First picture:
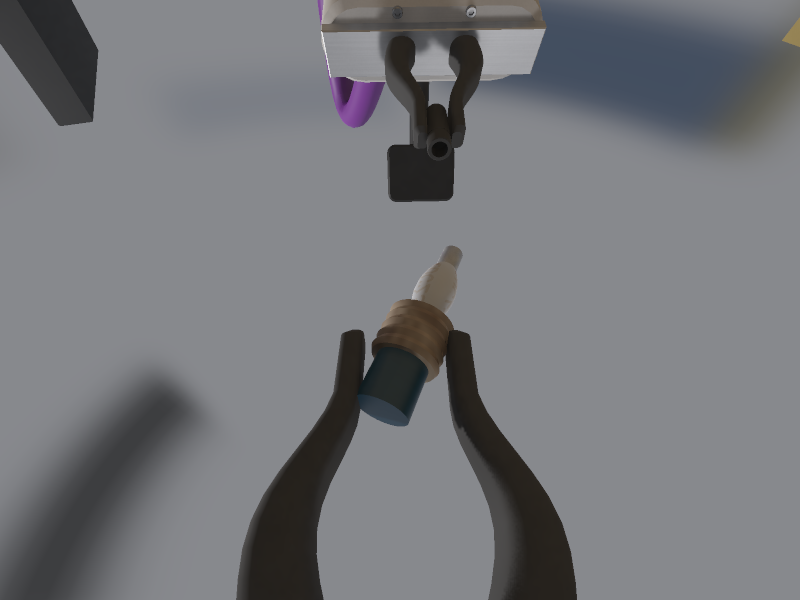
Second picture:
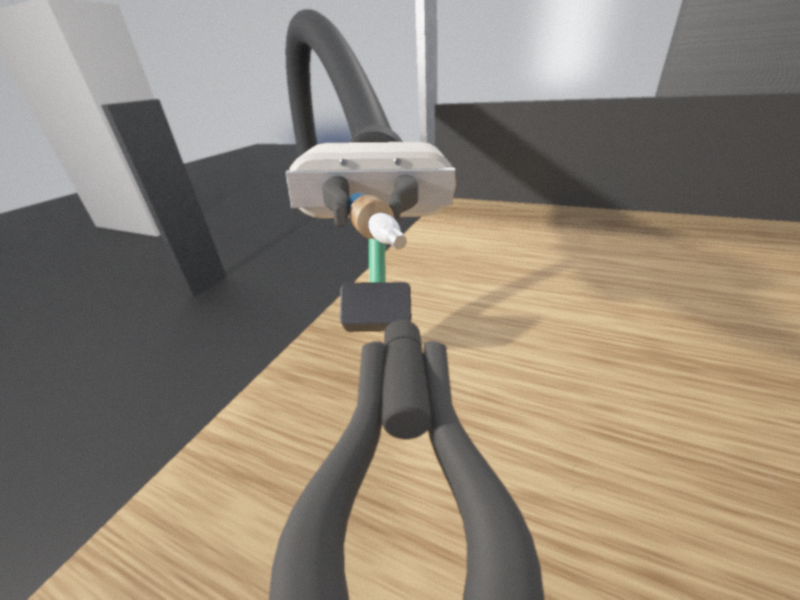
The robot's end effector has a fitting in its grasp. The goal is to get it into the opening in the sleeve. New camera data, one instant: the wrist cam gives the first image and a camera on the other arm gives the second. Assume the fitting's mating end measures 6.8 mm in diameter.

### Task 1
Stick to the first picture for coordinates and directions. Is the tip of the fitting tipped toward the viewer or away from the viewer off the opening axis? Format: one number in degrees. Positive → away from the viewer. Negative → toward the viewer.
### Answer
5
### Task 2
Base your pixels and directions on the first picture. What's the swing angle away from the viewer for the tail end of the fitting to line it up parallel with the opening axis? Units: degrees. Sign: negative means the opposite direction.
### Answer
5
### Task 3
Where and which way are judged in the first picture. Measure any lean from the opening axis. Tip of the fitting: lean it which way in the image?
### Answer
Left
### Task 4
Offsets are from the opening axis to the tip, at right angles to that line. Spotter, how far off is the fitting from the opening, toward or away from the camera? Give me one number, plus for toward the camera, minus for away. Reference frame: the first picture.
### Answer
-3 mm
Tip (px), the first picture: (453, 253)
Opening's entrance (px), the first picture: (439, 149)
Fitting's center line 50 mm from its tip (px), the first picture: (393, 383)
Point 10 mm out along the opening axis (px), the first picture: (441, 162)
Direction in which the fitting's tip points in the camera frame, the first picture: [0.38, -0.72, 0.58]
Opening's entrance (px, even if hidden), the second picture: (402, 333)
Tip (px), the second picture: (400, 242)
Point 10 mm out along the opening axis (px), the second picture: (401, 314)
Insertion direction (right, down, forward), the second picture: [0.03, 0.54, -0.84]
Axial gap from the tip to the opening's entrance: 0.059 m
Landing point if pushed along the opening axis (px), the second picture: (406, 325)
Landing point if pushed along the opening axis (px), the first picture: (441, 156)
